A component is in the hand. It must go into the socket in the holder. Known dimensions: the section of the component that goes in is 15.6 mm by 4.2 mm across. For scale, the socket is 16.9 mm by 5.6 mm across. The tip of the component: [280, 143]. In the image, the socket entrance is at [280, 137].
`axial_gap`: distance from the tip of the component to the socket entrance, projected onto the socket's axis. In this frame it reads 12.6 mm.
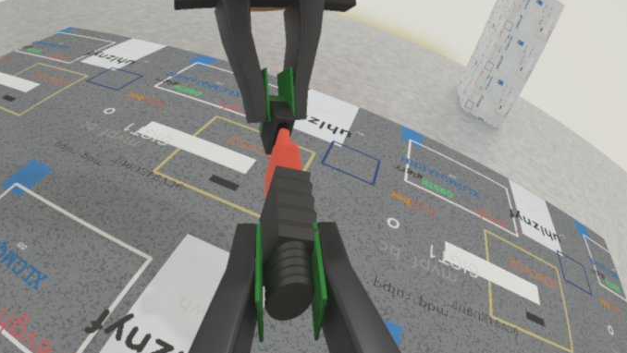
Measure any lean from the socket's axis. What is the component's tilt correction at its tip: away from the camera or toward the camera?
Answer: The tip needs 5° toward the camera.

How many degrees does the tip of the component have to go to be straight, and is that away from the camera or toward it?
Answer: 5°, toward the camera

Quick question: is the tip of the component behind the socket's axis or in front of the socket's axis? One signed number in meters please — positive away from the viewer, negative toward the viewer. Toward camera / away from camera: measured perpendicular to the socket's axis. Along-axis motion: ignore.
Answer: -0.0061

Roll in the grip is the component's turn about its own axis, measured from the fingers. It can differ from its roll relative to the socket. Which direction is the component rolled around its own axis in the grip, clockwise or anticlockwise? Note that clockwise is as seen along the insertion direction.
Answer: clockwise

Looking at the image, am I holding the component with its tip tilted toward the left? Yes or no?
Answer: No
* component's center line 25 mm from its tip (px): [282, 179]
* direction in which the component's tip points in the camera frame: [-0.03, -0.73, 0.69]
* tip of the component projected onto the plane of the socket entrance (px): [275, 127]
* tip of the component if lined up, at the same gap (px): [285, 153]
